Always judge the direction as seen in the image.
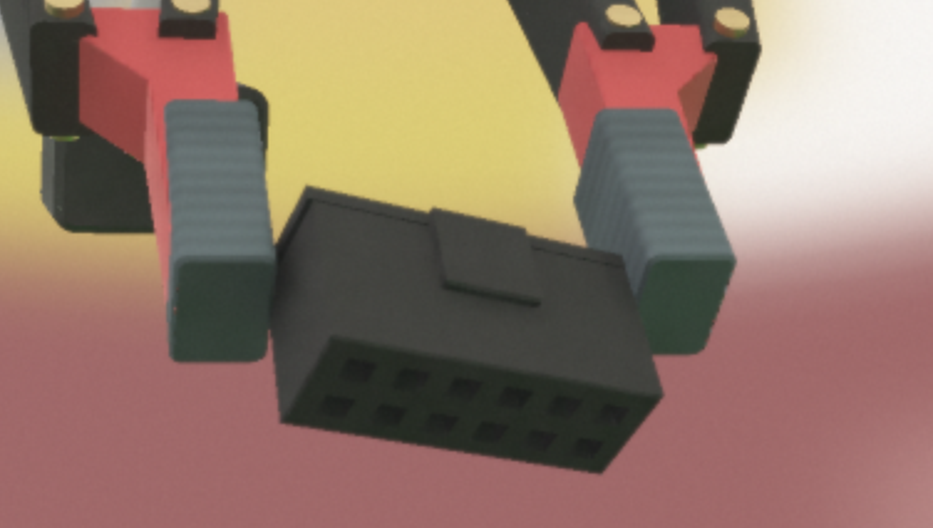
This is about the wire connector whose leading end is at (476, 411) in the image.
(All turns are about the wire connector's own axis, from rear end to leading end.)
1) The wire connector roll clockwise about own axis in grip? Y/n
yes
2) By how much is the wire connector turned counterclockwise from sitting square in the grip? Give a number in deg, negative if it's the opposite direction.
-16
